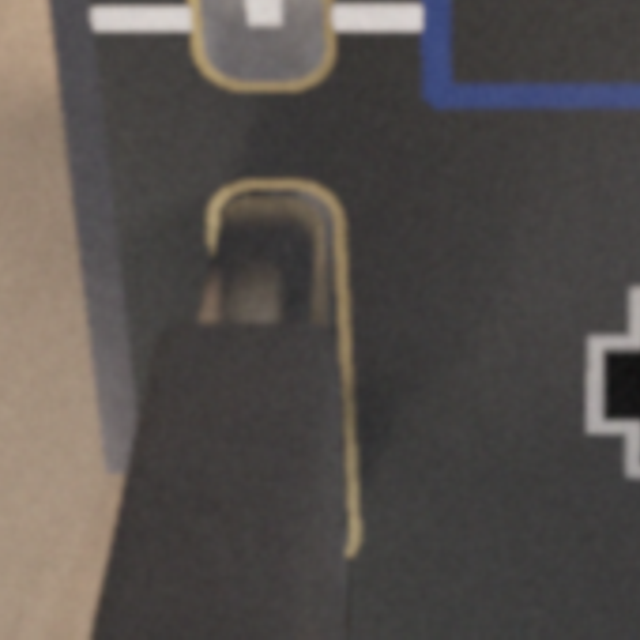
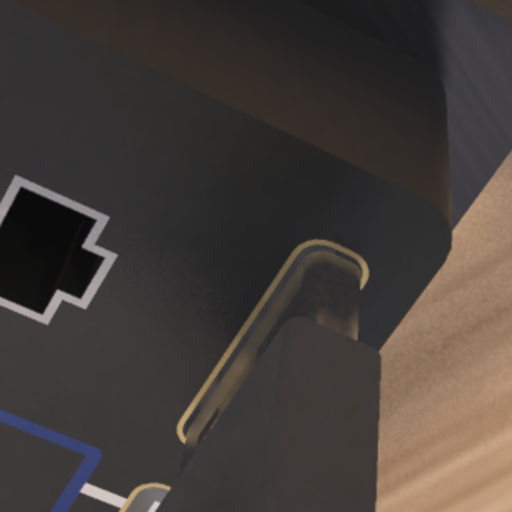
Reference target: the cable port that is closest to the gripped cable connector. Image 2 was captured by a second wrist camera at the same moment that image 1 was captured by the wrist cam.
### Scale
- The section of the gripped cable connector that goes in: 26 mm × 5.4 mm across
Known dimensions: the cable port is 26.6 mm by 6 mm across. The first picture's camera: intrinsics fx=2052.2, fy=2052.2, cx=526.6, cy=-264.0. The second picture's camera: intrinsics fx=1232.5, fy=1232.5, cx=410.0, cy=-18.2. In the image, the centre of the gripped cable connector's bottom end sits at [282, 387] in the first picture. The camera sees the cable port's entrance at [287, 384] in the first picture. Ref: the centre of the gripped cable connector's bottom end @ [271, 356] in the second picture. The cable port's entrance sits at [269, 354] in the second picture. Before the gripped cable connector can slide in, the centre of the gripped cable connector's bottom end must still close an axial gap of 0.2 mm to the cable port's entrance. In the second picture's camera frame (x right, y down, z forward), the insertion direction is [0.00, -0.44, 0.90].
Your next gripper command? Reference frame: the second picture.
It's lined up and straight, so slide it straight in.
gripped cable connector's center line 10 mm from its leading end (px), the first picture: [262, 533]
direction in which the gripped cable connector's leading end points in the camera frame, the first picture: [-0.01, -0.44, 0.90]
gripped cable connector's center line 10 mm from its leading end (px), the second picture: [258, 443]
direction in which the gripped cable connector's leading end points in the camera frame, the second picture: [0.00, -0.44, 0.90]
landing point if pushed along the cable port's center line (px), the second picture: [271, 355]
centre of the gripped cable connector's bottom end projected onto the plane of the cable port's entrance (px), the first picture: [282, 385]
